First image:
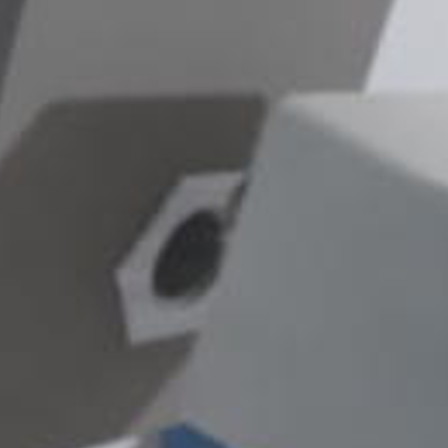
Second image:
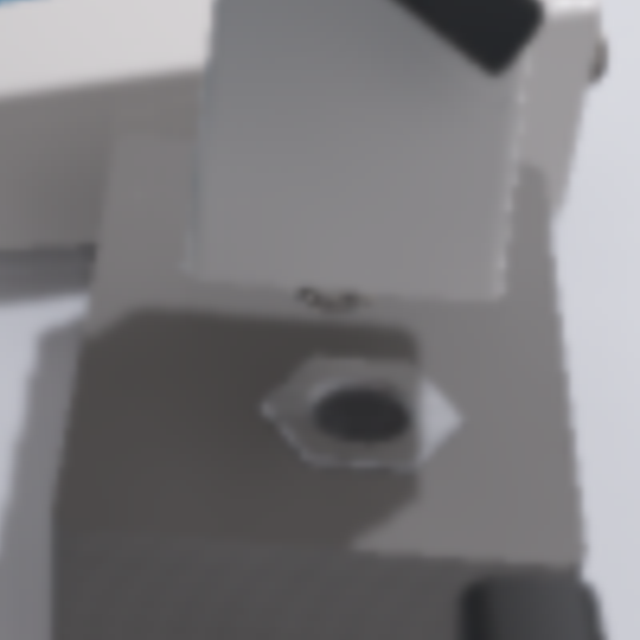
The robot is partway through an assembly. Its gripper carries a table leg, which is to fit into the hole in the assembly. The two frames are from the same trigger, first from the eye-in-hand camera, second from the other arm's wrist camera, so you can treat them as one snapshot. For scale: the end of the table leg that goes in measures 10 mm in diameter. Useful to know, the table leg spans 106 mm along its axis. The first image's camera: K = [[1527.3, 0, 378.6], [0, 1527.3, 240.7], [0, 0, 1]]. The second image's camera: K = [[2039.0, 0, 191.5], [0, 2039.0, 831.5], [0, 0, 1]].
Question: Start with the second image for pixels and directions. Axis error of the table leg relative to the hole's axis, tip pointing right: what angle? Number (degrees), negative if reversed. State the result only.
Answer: 0

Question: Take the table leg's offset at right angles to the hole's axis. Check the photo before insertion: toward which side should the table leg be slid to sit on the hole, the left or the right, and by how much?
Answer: The right, 4.6 mm

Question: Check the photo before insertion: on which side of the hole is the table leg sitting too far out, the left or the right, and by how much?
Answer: The left, 4.6 mm

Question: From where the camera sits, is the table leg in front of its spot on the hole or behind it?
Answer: behind
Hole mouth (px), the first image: [193, 258]
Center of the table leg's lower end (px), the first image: [252, 202]
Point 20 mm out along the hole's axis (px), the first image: [332, 344]
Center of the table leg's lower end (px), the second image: [334, 291]
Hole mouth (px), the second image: [361, 408]
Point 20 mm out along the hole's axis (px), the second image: [381, 250]
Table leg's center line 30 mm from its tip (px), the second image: [363, 35]
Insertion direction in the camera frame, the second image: [-0.05, 0.68, 0.73]
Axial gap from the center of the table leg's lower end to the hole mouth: 8.0 mm
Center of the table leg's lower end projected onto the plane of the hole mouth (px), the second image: [327, 351]
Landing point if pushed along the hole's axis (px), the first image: [197, 170]
